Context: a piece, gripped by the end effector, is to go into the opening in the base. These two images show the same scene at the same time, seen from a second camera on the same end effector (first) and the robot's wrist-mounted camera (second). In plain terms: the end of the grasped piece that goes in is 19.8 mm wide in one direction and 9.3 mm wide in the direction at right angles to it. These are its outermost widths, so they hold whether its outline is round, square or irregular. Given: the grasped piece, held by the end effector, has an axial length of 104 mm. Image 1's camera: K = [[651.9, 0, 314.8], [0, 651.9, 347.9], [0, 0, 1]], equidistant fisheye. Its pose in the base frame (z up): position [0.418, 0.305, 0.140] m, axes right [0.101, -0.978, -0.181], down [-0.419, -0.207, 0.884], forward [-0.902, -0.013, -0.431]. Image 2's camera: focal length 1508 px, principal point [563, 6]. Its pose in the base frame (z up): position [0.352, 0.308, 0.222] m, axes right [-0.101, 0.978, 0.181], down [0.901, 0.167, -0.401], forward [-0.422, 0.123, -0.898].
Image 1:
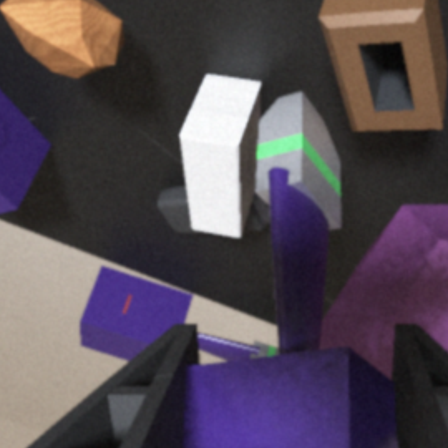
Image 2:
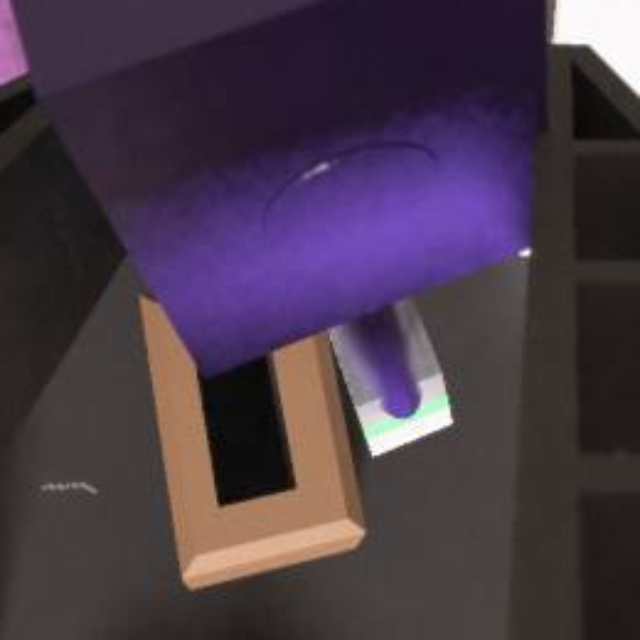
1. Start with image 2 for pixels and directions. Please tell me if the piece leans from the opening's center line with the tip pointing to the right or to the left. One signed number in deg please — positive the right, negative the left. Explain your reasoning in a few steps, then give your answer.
Tip at [390, 385]
50 mm back along its center line: [336, 203]
If it were straight, that would be at [433, 287]
The difference has a component of 99.6 px to the left
At about 11.12 px/mm, that's 99.6 / 11.12 = 9.0 mm
Its rear end leans asin(9.0 / 50) = 10° that way, so its tip points to the right
Final answer: 10
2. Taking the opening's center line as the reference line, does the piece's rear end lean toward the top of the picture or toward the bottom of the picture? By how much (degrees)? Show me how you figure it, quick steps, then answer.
Tip at [390, 385]
50 mm back along its center line: [336, 203]
If it were straight, that would be at [433, 287]
The difference has a component of 83.2 px toward the top of the picture
At about 10.84 px/mm, that's 83.2 / 10.84 = 7.7 mm
Its rear end leans asin(7.7 / 50) = 9° that way, so its tip points toward the bottom of the picture
Final answer: 9 degrees up
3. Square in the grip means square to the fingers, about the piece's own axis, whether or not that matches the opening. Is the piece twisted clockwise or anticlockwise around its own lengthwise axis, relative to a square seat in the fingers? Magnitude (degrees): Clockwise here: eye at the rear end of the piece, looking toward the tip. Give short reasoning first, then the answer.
Across its tip, its midline runs from [368, 393] to [411, 376]
Square in the fingers, that would run from [367, 385] to [412, 385]
So it's rolled about 23° anticlockwise
Final answer: 23 degrees anticlockwise
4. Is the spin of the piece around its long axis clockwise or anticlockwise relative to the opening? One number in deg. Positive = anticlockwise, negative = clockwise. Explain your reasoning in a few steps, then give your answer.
Across its tip, its midline runs from [368, 393] to [411, 376]
Matched to the opening, that would run from [367, 390] to [412, 379]
So it's rolled about 8° anticlockwise
Final answer: 8
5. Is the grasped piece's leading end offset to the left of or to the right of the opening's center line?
right
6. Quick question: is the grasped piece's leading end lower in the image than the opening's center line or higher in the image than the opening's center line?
higher
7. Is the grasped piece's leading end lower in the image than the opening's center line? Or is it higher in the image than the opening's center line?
higher
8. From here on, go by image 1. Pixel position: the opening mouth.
[387, 78]
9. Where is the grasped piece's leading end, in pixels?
[301, 109]
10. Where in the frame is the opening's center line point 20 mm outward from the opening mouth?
[376, 140]
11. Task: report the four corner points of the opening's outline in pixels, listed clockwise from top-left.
[357, 44], [401, 41], [415, 110], [374, 111]
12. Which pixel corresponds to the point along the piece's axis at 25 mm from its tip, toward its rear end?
[300, 209]
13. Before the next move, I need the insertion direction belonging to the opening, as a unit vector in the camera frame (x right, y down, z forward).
[0.18, -0.88, 0.43]
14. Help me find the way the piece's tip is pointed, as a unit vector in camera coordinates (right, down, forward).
[0.00, -0.96, 0.30]
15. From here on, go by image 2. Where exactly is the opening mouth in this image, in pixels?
[243, 416]
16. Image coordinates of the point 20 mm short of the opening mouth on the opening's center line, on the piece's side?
[242, 387]
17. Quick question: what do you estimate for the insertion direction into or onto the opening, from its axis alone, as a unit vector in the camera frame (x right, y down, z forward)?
[-0.18, 0.40, 0.90]
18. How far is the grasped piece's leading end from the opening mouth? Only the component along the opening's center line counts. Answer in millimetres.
11.7 mm
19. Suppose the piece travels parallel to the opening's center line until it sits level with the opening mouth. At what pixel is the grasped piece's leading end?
[382, 401]
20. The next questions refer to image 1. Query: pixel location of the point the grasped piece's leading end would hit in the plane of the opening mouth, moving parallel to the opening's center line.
[311, 76]
